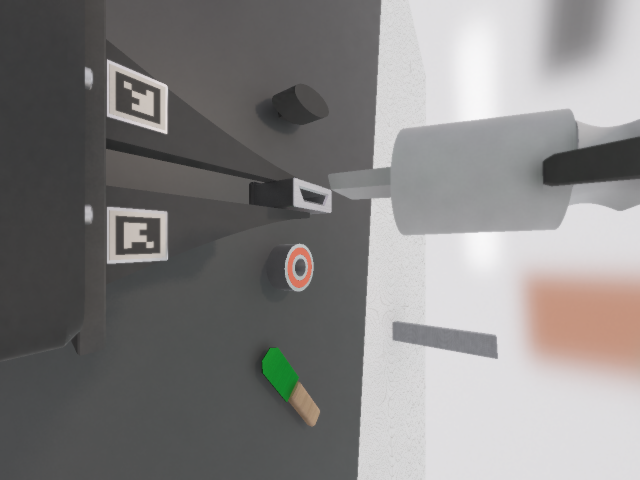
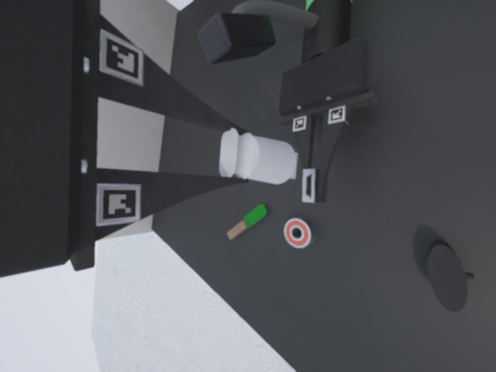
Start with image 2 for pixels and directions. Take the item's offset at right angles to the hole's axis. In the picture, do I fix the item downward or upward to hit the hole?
Fix it downward in the picture.
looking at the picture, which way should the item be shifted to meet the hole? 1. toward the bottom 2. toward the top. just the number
1
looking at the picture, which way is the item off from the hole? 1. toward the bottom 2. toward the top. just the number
2
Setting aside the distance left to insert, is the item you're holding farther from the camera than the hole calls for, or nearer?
Farther
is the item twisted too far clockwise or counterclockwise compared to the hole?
clockwise
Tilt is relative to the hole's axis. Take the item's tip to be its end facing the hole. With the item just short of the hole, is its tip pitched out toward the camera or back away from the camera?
Out toward the camera
